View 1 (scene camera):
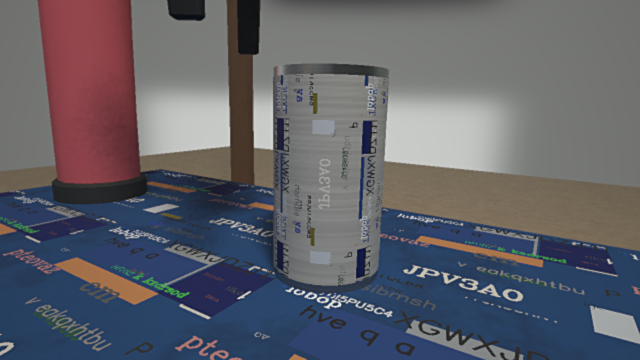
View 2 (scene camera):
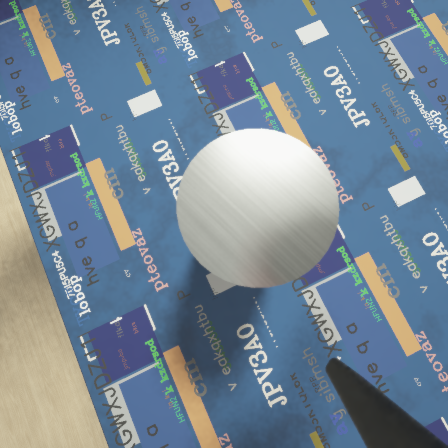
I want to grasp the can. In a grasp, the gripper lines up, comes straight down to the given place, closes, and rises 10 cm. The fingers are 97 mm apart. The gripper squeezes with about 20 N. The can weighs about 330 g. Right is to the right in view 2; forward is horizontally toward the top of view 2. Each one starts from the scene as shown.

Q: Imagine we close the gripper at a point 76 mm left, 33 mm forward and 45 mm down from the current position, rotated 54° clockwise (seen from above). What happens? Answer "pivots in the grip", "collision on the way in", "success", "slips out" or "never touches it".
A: collision on the way in

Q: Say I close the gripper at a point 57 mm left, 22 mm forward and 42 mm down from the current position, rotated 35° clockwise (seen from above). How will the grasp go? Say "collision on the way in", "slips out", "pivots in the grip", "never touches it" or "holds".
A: holds

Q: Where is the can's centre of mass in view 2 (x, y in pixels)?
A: (245, 226)

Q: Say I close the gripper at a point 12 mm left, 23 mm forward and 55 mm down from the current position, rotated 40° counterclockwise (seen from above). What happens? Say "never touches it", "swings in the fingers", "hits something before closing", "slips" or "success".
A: never touches it

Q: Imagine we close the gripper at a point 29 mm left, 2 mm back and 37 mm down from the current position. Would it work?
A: No

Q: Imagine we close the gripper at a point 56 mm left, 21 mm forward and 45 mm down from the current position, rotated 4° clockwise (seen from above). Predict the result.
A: It's held firmly, and lifts cleanly.

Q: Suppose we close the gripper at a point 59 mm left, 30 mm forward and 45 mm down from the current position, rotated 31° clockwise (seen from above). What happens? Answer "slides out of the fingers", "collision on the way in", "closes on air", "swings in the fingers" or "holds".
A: holds

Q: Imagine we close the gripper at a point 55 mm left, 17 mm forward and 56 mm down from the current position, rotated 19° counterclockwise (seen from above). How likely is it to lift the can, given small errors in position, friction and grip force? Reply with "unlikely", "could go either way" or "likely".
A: likely

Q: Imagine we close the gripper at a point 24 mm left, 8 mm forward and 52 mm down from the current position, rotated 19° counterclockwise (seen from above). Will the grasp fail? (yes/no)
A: yes

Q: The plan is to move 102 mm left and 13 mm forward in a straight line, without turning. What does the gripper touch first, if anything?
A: Nothing

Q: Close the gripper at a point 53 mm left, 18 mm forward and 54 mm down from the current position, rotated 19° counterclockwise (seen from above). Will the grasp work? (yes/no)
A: yes

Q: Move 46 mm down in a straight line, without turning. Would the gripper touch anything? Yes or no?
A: No
